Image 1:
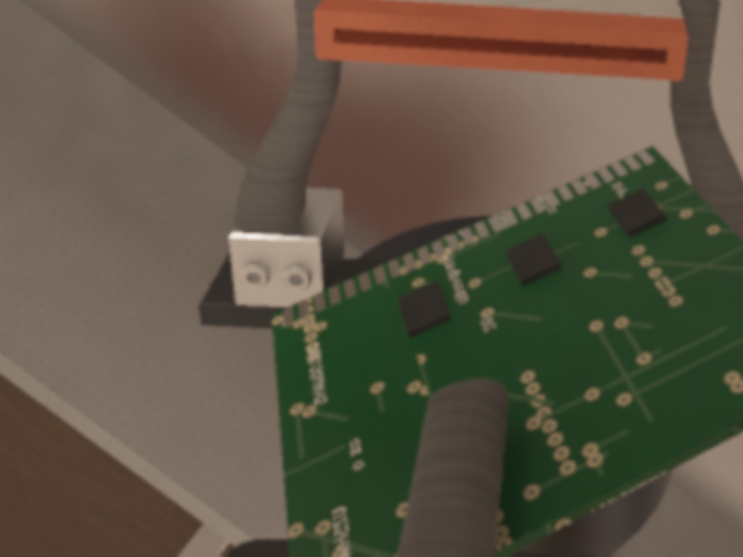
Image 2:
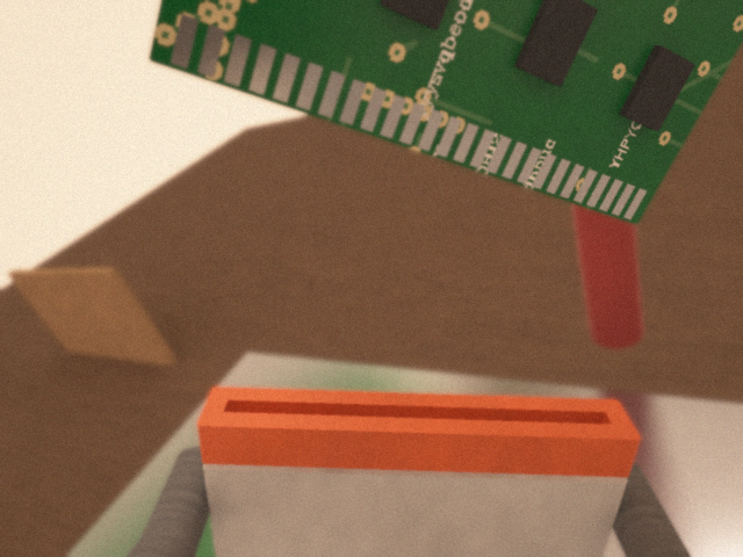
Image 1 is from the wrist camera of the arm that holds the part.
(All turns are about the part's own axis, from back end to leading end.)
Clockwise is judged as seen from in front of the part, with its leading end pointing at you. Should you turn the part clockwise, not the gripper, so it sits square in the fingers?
No

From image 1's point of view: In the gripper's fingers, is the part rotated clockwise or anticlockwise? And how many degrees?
Anticlockwise, 18 degrees
